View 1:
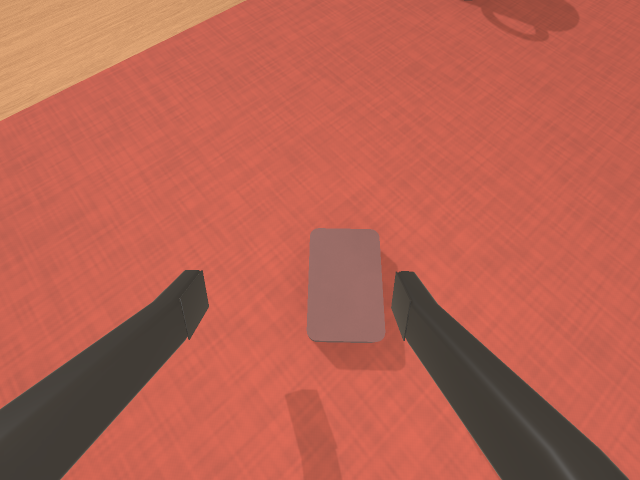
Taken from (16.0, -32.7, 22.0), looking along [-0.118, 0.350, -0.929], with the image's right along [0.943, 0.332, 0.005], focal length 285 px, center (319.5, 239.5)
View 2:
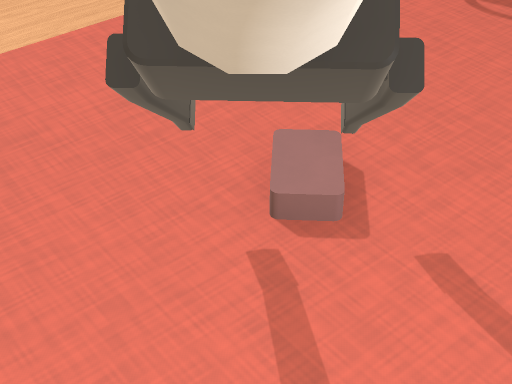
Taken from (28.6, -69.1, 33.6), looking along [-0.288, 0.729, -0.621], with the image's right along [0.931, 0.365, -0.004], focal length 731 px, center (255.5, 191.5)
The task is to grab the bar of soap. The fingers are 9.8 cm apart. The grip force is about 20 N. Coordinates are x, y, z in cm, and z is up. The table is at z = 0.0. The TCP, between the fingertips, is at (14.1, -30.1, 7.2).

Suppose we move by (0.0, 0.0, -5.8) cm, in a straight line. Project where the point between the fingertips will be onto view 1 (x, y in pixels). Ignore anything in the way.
(304, 306)

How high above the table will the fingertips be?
1.4 cm

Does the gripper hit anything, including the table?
Yes.

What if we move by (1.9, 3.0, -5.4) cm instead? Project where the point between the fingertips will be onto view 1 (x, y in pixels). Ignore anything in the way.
(342, 275)

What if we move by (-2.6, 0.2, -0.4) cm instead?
(256, 272)

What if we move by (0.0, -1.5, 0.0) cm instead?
(289, 316)

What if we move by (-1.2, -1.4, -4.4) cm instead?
(278, 317)

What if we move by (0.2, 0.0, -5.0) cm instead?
(306, 305)

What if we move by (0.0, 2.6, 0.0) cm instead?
(316, 245)

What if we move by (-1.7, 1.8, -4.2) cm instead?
(290, 270)

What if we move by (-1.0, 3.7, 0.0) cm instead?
(305, 223)
